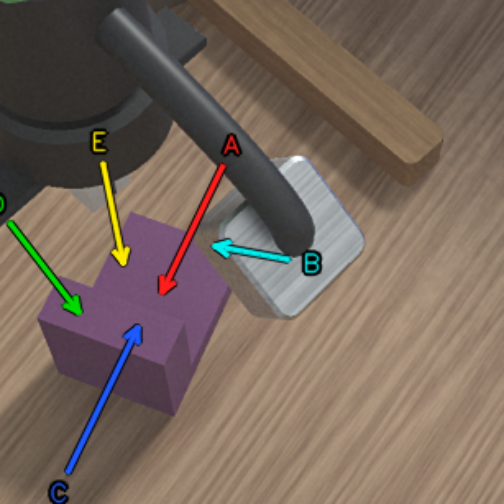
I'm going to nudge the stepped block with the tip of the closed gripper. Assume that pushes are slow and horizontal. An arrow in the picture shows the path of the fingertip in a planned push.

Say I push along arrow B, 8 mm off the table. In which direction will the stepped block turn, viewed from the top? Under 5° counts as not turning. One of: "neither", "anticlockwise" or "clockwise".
anticlockwise
